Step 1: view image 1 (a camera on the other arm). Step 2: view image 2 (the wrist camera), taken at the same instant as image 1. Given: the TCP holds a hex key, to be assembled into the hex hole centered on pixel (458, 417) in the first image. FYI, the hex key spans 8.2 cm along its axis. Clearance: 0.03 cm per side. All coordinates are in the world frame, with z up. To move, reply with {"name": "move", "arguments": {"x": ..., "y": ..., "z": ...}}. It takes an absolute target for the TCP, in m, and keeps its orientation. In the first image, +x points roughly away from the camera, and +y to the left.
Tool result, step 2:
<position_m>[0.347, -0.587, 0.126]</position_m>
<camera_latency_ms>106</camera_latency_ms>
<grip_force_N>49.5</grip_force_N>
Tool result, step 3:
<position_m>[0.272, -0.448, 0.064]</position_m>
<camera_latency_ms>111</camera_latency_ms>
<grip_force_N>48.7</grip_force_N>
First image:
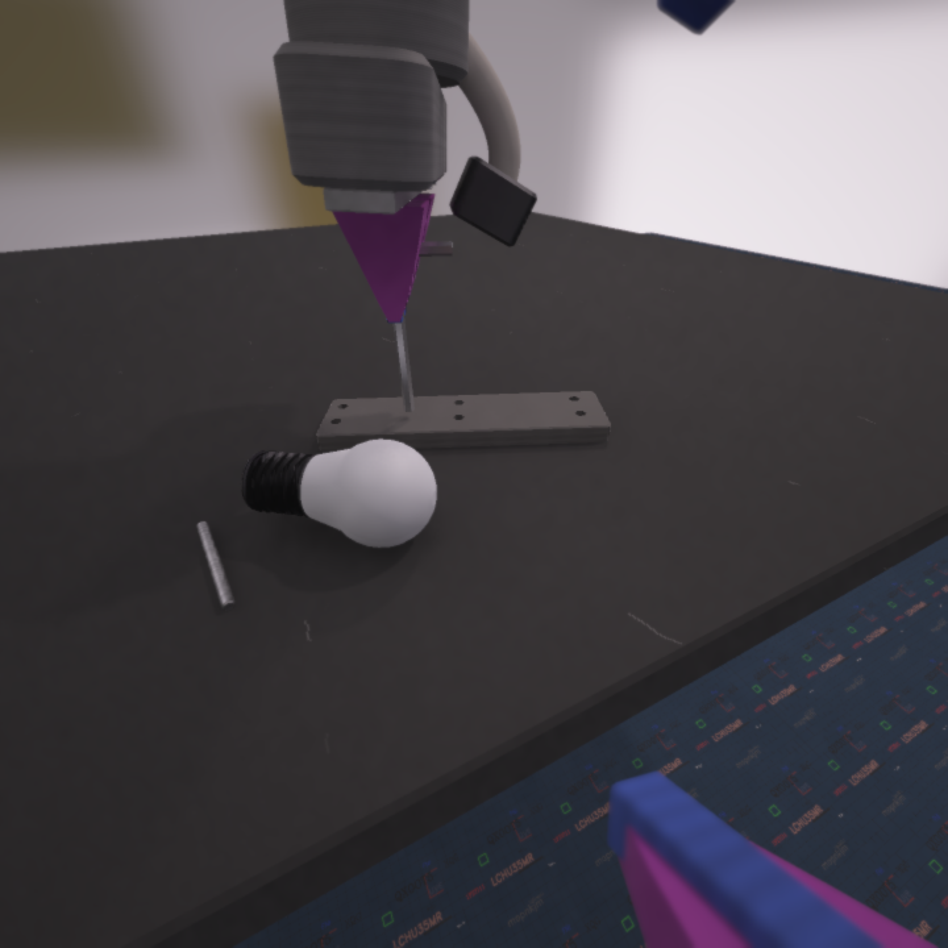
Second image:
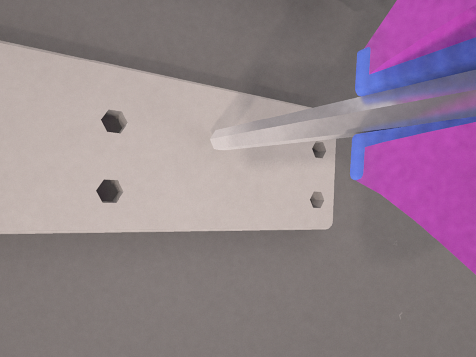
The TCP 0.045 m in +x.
{"name": "move", "arguments": {"x": 0.317, "y": -0.448, "z": 0.064}}
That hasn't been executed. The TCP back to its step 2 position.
{"name": "move", "arguments": {"x": 0.347, "y": -0.587, "z": 0.126}}
